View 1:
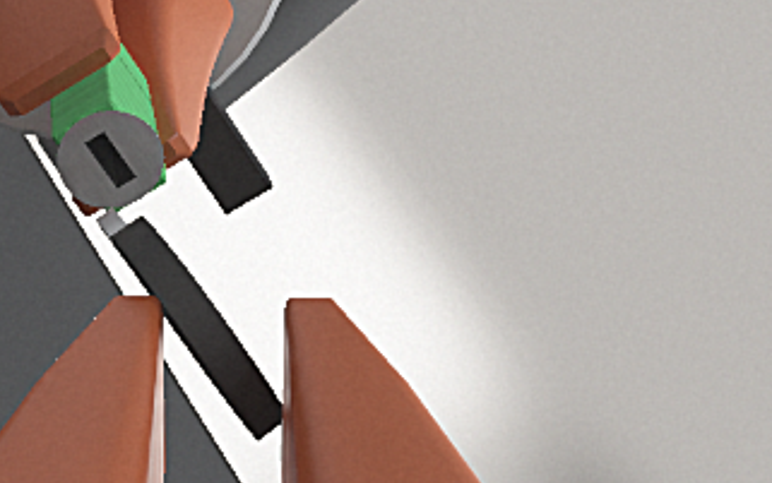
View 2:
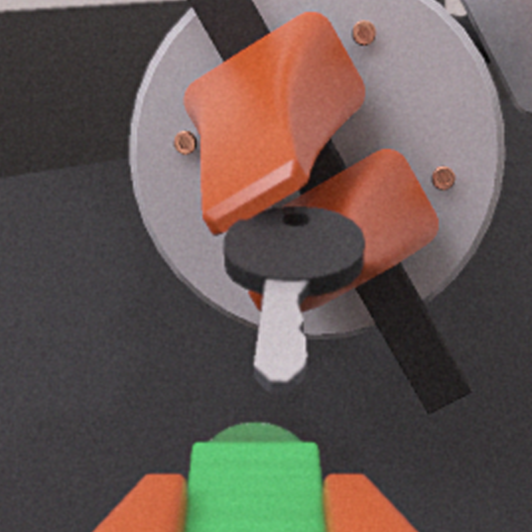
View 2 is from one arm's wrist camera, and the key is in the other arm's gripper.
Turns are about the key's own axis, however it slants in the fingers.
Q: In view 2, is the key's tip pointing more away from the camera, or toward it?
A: toward
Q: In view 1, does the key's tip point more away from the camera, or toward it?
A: away
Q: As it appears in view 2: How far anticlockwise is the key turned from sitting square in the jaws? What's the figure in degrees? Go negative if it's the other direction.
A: -33
